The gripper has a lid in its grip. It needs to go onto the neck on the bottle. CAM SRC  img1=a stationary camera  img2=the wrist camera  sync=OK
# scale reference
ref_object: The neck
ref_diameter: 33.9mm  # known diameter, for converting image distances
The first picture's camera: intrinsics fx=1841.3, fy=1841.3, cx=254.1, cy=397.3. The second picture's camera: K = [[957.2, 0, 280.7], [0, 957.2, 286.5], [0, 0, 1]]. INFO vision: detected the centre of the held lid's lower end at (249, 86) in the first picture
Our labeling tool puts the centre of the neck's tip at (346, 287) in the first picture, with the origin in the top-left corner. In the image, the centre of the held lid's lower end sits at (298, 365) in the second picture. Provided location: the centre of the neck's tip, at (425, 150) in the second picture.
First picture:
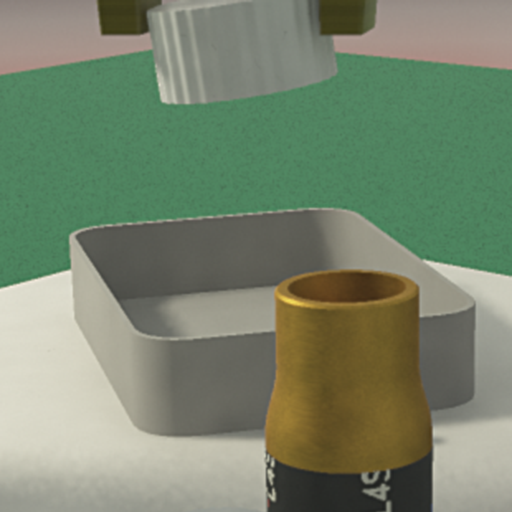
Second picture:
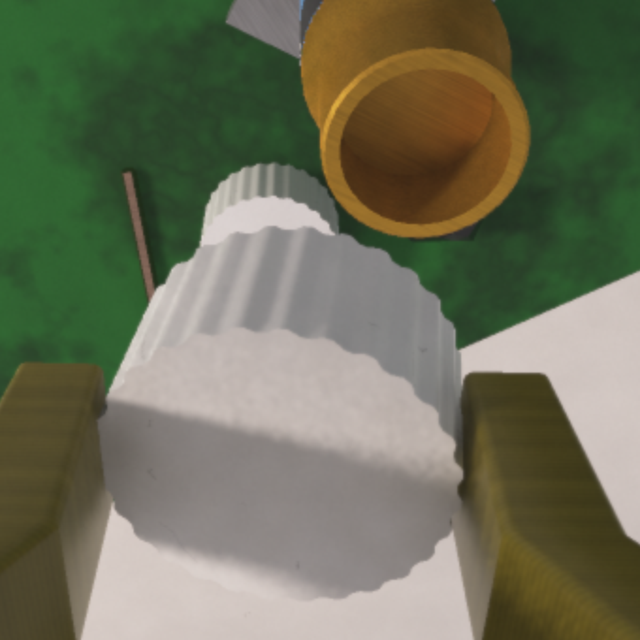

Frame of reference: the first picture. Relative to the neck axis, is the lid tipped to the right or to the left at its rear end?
left
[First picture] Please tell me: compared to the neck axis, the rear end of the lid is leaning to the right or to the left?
left
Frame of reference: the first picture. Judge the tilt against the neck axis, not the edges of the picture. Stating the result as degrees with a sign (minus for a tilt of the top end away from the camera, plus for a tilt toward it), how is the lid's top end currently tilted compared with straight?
-2°
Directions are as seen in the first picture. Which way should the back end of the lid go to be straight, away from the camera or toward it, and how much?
Toward the camera, 2 degrees.
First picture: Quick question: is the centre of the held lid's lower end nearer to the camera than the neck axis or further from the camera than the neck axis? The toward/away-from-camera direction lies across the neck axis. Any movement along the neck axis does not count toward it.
nearer
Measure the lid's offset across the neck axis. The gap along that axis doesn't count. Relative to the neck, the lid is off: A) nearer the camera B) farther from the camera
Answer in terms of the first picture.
A
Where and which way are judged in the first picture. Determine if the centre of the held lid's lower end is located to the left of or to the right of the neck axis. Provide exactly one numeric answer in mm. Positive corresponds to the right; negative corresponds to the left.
-21.3
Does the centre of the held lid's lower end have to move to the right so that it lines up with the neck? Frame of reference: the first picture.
yes
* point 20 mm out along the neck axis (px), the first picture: (345, 202)
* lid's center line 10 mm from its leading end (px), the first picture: (242, 41)
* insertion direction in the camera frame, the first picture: [0.03, 0.95, 0.32]
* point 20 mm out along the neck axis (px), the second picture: (440, 211)
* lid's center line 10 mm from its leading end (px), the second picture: (287, 417)
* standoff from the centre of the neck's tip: 47.8 mm
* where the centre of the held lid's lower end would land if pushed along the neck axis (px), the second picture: (298, 184)
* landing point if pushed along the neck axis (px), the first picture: (255, 292)
